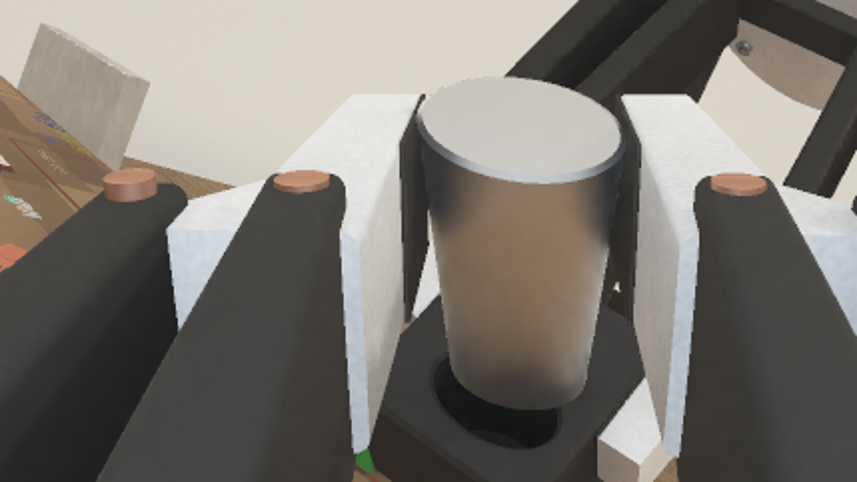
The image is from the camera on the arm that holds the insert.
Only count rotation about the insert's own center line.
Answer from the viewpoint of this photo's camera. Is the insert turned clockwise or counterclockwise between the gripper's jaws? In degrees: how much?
12 degrees clockwise
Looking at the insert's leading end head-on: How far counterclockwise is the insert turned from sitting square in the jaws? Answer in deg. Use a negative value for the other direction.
+12
